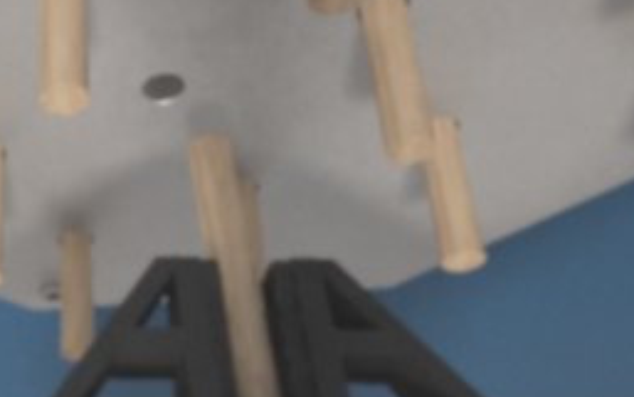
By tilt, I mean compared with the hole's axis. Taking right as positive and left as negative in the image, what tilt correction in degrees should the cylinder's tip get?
4°

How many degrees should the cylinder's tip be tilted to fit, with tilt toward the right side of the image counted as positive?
4°

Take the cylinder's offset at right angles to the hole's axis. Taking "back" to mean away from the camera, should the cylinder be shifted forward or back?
back

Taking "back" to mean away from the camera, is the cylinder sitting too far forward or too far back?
too far forward

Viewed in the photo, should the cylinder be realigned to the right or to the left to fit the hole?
Left
